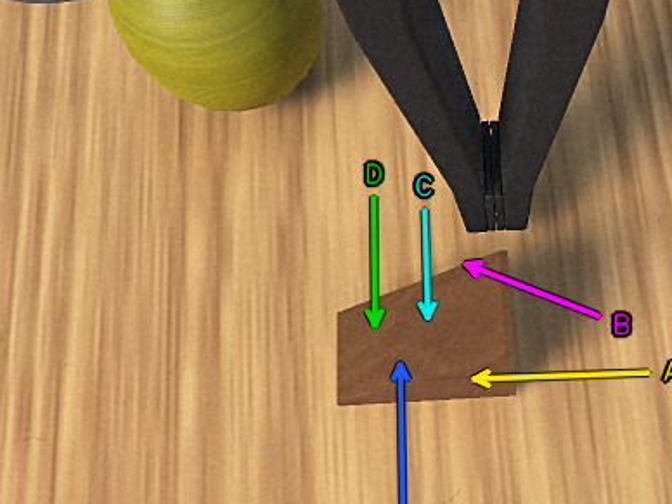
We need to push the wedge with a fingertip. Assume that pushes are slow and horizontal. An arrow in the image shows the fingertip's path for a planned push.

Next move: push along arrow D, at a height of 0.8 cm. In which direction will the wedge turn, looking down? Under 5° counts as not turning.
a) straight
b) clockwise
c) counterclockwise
c
